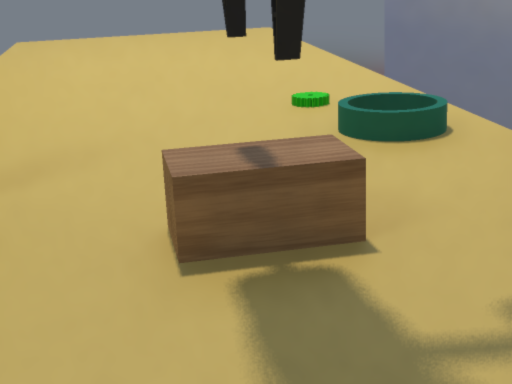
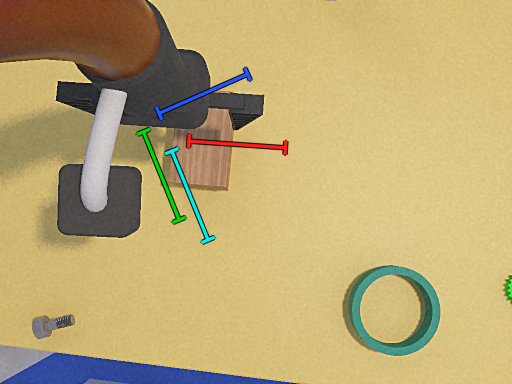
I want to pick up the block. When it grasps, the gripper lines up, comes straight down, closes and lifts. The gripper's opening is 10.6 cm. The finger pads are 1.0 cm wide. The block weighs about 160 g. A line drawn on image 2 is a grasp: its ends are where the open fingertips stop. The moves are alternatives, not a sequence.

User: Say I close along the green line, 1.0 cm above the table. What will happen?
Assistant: The fingers miss it, and close on air.

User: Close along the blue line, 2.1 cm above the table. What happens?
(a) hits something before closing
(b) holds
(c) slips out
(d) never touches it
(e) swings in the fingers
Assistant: c
